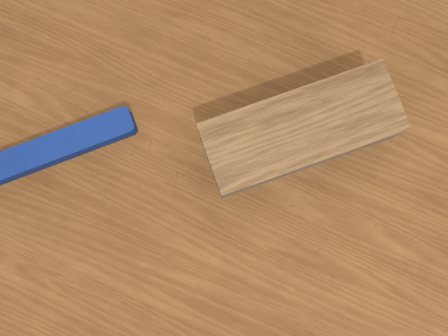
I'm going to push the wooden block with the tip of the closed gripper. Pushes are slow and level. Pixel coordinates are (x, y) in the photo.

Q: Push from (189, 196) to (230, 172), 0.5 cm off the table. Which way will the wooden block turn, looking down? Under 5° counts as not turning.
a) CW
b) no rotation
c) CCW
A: b
